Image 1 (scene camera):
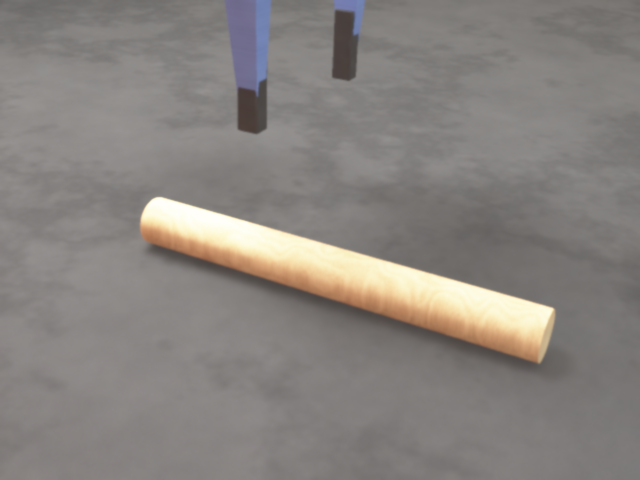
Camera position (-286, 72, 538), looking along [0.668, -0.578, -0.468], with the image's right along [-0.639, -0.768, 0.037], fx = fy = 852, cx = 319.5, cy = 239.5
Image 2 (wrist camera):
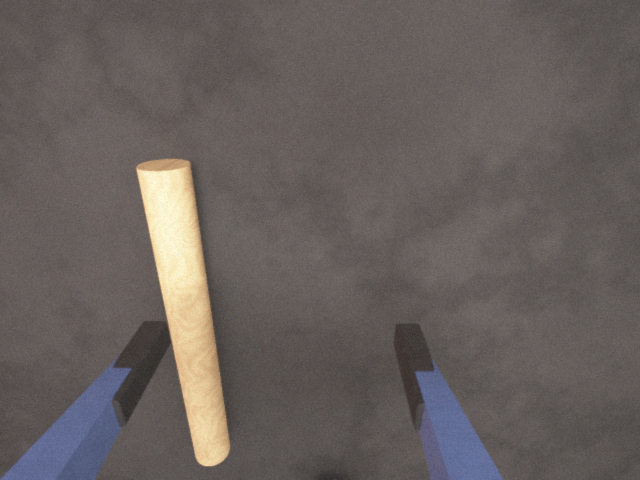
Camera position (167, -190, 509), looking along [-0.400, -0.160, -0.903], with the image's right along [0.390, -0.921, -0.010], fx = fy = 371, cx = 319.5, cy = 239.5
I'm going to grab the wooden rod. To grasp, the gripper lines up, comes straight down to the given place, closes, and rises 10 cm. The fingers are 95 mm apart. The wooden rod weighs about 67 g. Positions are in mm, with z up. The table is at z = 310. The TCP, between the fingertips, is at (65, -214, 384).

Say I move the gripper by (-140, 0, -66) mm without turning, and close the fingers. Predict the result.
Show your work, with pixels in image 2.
Open fingertips: (160, 412) and (289, 414)
Their height above the table: 9 mm
Way in: clear.
The fingers overlap it by 17 mm from their tips.
Width at the pads: 25 mm
Once gripped, the pads press on it head-on.
Weight: about 67 g
Center of mass: (193, 335), 76 mm horizontally from the middle of where it's gripped
The pads can hold that.
Answer: It's held firmly, and lifts cleanly.

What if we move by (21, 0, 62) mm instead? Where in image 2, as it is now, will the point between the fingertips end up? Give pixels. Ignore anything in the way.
(285, 434)

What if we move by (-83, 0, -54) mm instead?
(245, 371)

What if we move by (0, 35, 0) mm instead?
(201, 306)
